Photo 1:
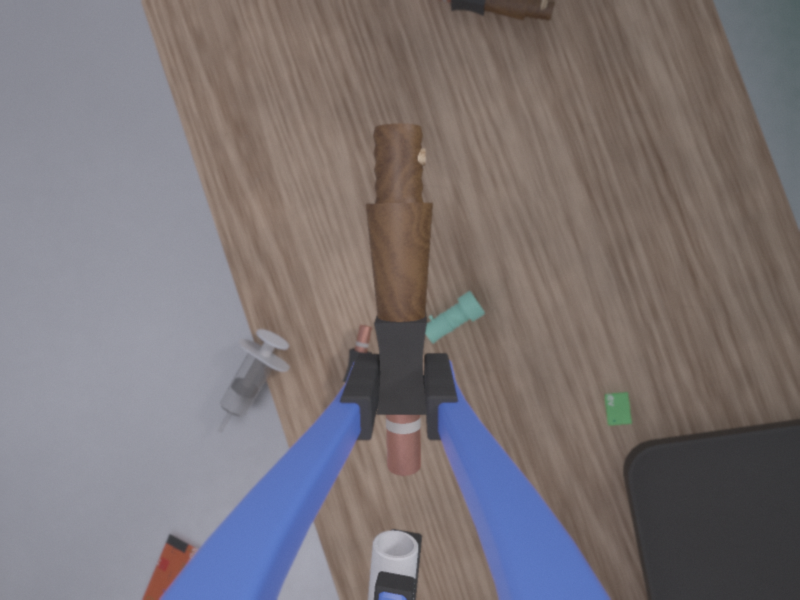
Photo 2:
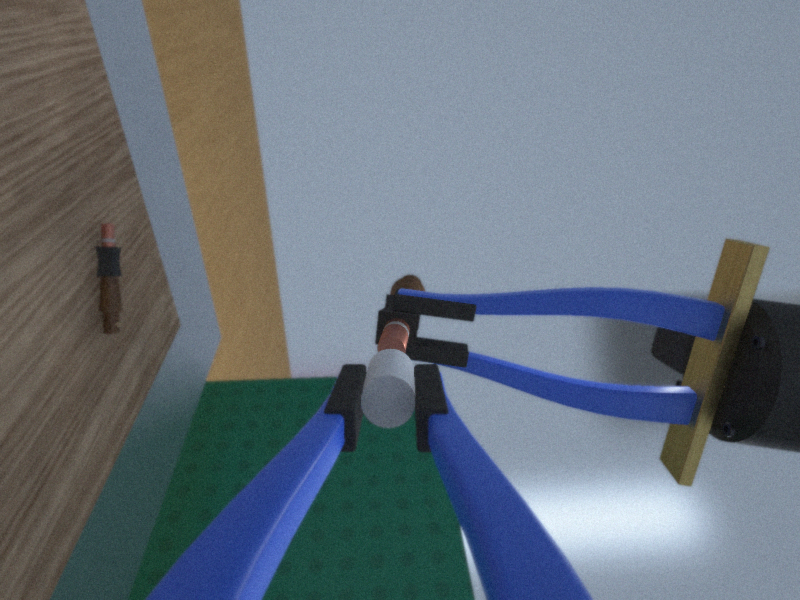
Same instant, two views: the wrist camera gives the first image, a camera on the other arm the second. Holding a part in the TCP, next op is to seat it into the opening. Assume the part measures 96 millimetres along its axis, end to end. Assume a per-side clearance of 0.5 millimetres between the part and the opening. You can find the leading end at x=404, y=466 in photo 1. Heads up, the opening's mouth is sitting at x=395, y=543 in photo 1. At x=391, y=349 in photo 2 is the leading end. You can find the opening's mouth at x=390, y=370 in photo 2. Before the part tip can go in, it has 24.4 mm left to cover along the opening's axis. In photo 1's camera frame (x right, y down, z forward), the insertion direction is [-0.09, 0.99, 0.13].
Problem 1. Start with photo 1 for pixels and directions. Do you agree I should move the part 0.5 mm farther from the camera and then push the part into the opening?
Not yet. That move goes the wrong way. Tilt the part's rear end 6° right and 4° farther from the camera, pivoting on its leading end. Move the part 0.5 mm closer to the camera. Then guide it straight in.
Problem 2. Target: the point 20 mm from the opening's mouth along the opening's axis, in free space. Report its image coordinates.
x=401, y=481
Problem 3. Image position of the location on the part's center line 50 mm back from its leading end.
x=401, y=301
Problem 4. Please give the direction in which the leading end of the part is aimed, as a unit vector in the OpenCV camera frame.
[0.02, 0.98, 0.19]
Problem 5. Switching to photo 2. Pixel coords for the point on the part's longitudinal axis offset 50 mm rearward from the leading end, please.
x=403, y=309
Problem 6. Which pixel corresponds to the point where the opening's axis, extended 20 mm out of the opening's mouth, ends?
x=392, y=351
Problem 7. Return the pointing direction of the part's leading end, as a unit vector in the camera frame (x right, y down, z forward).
[-0.09, 0.26, -0.96]
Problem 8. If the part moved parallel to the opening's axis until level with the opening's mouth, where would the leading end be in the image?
x=388, y=371
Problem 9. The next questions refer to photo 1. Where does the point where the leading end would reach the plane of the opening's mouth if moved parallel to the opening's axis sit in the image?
x=397, y=542
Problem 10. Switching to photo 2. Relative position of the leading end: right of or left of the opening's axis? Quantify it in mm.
left, 0.5 mm
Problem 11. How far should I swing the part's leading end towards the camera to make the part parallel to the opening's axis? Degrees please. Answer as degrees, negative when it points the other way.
6
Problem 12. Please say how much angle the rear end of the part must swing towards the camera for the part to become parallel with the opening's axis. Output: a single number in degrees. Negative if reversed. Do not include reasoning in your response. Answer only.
-6
